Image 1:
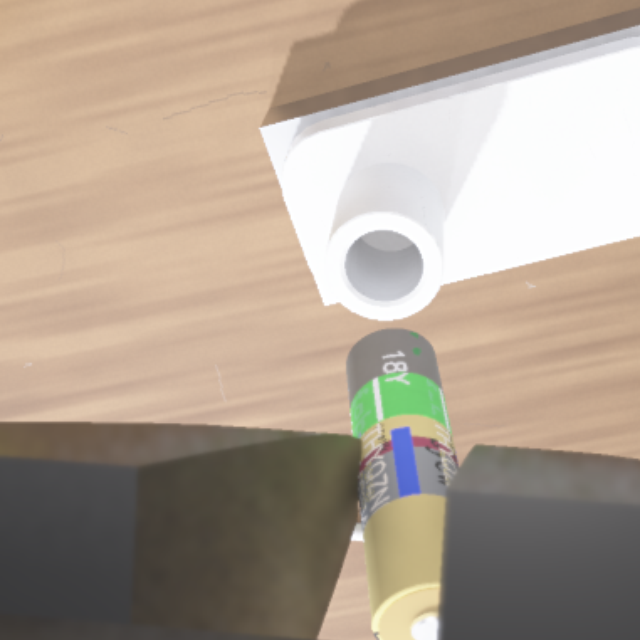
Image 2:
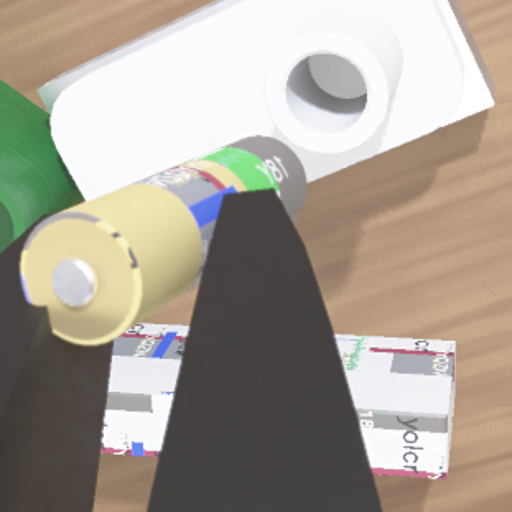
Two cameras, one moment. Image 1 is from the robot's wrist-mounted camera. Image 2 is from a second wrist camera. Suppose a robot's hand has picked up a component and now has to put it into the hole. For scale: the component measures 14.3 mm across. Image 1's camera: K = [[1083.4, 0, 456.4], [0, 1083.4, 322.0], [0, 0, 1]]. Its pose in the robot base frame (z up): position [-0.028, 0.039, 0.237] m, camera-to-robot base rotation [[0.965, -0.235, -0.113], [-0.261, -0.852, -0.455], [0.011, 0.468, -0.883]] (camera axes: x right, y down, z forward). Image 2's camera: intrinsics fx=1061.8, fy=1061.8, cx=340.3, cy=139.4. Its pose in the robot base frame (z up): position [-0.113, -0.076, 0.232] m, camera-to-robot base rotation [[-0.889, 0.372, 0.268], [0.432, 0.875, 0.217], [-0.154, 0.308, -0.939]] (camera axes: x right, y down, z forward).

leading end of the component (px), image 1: (391, 362)
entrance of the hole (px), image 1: (384, 267)
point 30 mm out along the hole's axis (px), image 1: (375, 344)
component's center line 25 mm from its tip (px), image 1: (408, 476)
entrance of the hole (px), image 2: (325, 95)
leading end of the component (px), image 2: (262, 182)
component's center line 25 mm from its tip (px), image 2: (186, 222)
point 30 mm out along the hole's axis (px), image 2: (292, 147)
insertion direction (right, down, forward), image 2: [0.15, -0.31, 0.94]
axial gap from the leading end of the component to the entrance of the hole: 39 mm
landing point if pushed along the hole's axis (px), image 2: (310, 107)
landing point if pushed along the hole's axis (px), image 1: (399, 258)
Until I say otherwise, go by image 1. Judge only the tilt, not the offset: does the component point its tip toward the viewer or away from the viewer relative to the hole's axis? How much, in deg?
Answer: toward, 9°
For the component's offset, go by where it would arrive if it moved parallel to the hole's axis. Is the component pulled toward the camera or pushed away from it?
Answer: pulled
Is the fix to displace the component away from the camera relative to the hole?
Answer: Yes
